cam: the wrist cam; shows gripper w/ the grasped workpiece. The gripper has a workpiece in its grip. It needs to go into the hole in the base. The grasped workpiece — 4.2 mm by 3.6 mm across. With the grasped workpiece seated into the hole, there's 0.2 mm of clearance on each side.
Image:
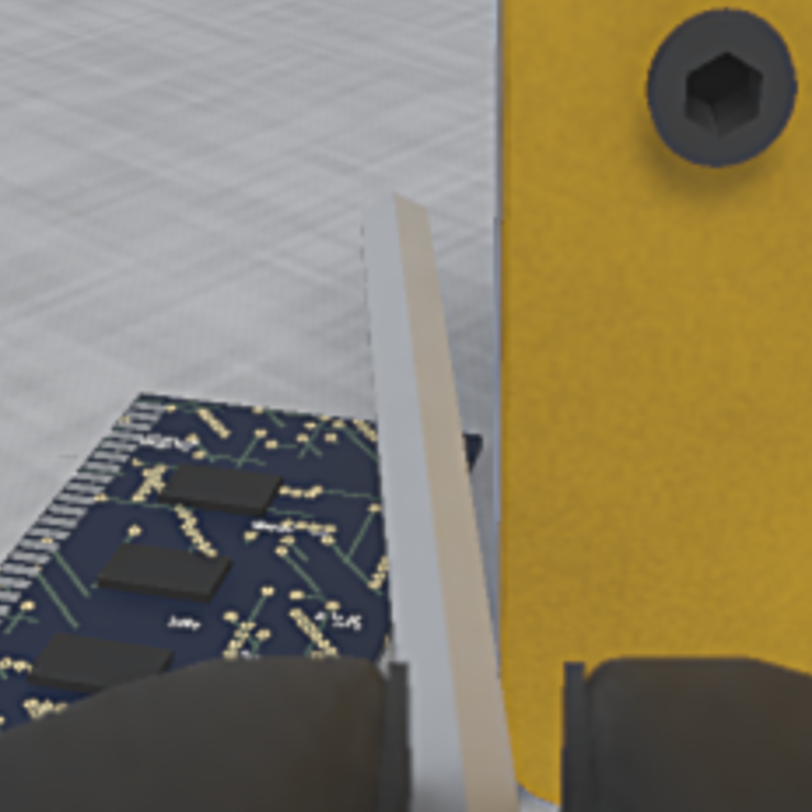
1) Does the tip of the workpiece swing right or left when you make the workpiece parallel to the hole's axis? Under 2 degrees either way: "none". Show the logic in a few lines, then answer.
Tip at (394, 225)
30 mm back along its center line: (430, 537)
If it were straight, that would be at (364, 526)
The difference has a component of 63.5 px right
At about 23.98 px/mm, that's 63.5 / 23.98 = 2.6 mm
Its tail end leans asin(2.6 / 30) = 5° that way, so its tip points left
So: Right

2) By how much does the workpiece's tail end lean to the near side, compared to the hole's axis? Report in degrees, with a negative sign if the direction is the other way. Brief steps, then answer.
If it were straight, the workpiece would be seen about 24° from end-on
It's seen about 25° from end-on
Its tail end leans 25 - 24 = 1° to the far side, so its tip points to the near side
So: -1

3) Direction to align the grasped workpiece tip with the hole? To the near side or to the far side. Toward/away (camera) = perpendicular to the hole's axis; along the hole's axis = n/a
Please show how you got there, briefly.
Tip at (394, 225), hole at (723, 95)
Gap along the axis ≈ 4.7 mm
Pushed straight in, it lands at (397, 191)
Its miss has a component of 60.7 px to the far side
Scale that way ≈ 17.63 px/mm
Offset = 60.7 / 17.63 = 3.4 mm
So: Near side

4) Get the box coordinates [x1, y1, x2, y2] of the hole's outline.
[684, 53, 762, 135]

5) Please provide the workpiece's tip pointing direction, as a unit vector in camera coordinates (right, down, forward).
[-0.09, -0.65, 0.75]
